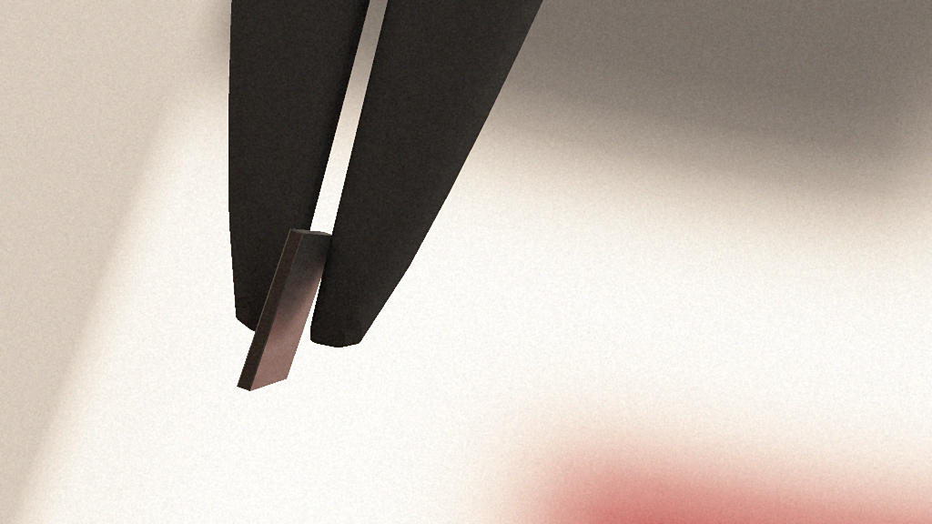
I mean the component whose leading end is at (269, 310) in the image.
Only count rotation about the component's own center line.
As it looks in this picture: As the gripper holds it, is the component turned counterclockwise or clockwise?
clockwise
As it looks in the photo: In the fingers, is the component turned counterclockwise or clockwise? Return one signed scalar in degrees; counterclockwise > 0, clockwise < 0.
-8
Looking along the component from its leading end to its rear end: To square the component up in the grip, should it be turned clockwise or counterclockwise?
counterclockwise
